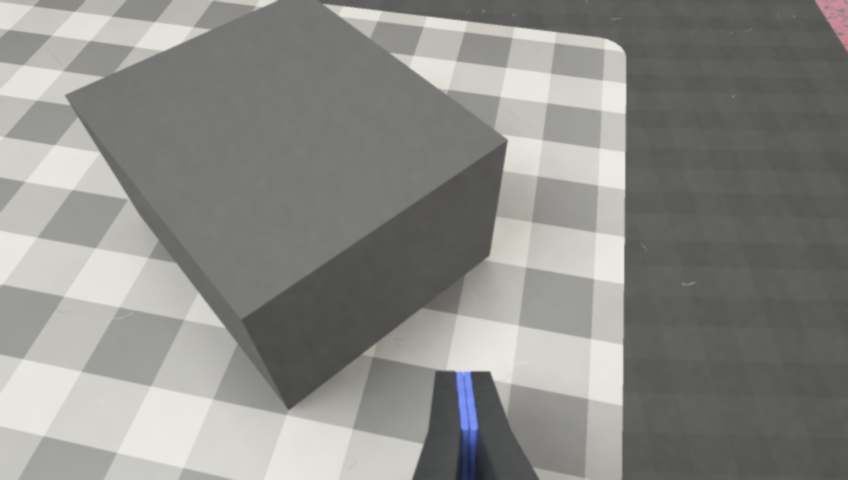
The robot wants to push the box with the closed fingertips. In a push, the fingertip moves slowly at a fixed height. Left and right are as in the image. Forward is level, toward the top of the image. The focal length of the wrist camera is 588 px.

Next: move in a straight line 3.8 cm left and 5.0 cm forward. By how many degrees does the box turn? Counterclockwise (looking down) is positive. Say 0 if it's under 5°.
0

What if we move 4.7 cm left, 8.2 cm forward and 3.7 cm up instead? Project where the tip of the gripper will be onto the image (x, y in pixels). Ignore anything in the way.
(305, 105)

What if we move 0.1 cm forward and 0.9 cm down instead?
(460, 418)

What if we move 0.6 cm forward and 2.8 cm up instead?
(467, 343)

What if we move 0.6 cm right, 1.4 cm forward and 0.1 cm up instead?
(481, 359)

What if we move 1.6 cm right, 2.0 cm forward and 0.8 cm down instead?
(510, 355)

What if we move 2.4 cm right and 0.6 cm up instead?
(553, 401)
